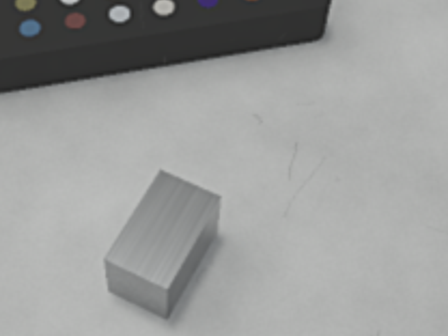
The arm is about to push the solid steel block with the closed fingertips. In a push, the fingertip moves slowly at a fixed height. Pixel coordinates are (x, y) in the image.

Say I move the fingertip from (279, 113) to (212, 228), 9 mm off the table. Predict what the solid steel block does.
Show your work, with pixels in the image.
In the image, it goes mostly down.
The center of mass is at (163, 244).
The push's line passes right of the center of mass.
Pushing down, right of the center of mass, turns it clockwise.
Answer: It slides, and turns clockwise by about 15° (seen from above).
